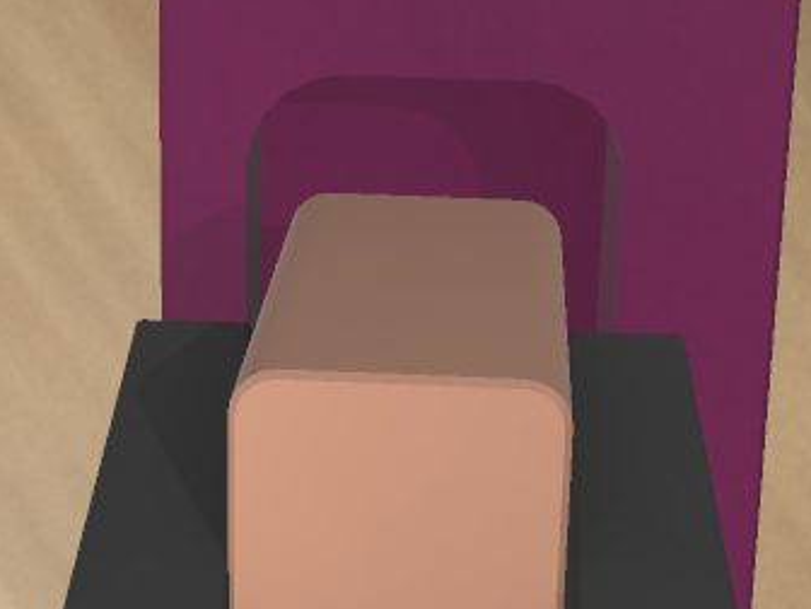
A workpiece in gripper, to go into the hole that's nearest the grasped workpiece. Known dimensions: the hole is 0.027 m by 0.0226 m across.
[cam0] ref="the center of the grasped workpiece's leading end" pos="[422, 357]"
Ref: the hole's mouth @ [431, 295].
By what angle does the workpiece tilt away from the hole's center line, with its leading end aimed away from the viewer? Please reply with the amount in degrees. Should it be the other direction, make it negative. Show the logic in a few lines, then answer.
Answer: Leading end at [422, 357]
20 mm back along its center line: [403, 510]
If it were straight, that would be at [420, 502]
The difference has a component of 8.6 px away from the viewer
At about 19.17 px/mm, that's 8.6 / 19.17 = 0.4 mm
Its rear end leans asin(0.4 / 20) = 1° that way, so its leading end points toward the viewer
Answer: -1

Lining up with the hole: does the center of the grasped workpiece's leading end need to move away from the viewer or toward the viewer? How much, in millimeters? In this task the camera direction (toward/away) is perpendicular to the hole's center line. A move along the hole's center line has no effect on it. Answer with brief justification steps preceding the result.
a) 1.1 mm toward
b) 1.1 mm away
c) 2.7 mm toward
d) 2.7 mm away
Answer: Leading end at [422, 357], hole at [431, 295]
Gap along the axis ≈ 8.0 mm
Pushed straight in, it lands at [422, 312]
Its miss has a component of 17.1 px away from the viewer
Scale that way ≈ 15.56 px/mm
Offset = 17.1 / 15.56 = 1.1 mm
Answer: a

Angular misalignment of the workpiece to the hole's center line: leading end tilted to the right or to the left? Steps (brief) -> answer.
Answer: Leading end at [422, 357]
20 mm back along its center line: [403, 510]
If it were straight, that would be at [420, 502]
The difference has a component of 16.8 px to the left
At about 20.83 px/mm, that's 16.8 / 20.83 = 0.8 mm
Its rear end leans asin(0.8 / 20) = 2° that way, so its leading end points to the right
Answer: Right

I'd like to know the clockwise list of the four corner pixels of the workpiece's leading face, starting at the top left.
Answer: [291, 189], [562, 200], [546, 517], [289, 507]

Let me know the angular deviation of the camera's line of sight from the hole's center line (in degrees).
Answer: 19 deg

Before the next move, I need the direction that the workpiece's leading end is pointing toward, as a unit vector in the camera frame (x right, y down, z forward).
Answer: [0.03, -0.30, 0.95]

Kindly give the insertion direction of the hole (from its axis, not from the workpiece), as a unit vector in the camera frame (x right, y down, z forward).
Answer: [-0.01, -0.28, 0.96]

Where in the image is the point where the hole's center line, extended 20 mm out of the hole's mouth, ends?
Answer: [431, 418]
